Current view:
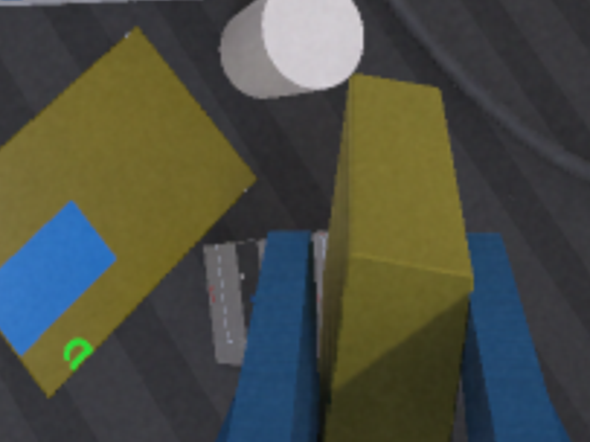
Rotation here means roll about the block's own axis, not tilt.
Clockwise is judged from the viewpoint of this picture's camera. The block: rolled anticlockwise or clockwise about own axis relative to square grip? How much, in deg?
10° clockwise
